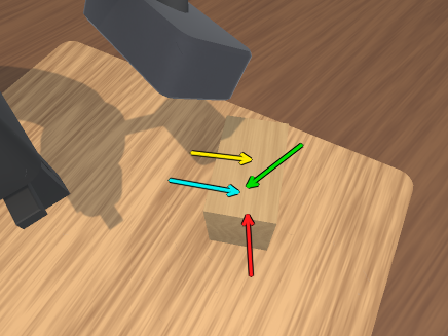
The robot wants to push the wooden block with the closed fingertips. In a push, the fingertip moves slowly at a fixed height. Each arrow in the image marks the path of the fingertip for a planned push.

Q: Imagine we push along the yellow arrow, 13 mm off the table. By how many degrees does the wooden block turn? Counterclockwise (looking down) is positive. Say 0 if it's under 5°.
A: -38
